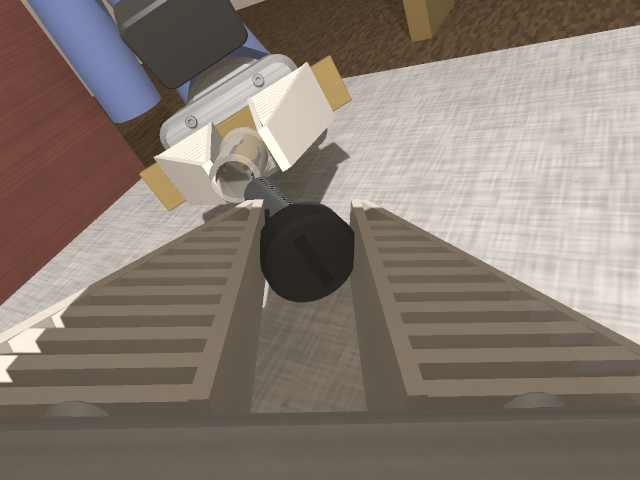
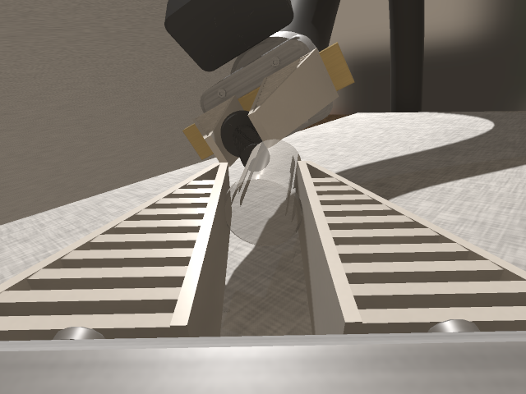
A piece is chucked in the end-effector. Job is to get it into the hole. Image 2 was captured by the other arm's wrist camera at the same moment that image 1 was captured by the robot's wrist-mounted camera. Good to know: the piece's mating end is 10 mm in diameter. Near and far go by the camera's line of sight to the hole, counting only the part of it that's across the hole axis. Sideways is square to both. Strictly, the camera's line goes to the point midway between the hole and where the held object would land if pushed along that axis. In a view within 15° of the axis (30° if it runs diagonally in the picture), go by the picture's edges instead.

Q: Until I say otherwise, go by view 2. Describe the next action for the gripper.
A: Tilt the piece's tail end 14.9° right and 13.5° closer to the camera, pivoting on its leading end. Move the piece 6.2 mm right and 6.2 mm closer to the camera. Then slide it straight in.

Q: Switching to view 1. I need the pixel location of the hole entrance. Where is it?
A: (235, 180)

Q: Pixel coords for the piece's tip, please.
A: (261, 193)

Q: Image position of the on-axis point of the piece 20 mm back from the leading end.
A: (283, 222)

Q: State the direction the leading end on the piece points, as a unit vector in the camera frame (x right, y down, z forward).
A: [-0.37, -0.42, 0.83]

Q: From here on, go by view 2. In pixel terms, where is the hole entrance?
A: (275, 163)

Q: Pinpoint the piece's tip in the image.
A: (255, 158)

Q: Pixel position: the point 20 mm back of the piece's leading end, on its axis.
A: (248, 143)

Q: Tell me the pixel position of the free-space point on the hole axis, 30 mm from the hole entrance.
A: (284, 127)

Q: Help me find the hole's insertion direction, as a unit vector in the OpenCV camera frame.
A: [-0.15, 0.52, -0.84]

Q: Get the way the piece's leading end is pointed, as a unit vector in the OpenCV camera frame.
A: [0.17, 0.39, -0.90]

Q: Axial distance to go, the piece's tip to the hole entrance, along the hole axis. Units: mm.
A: 11.4 mm

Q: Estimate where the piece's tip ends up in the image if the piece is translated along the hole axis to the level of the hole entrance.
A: (249, 174)

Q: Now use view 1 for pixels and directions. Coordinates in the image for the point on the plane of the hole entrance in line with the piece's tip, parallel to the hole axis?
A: (265, 179)
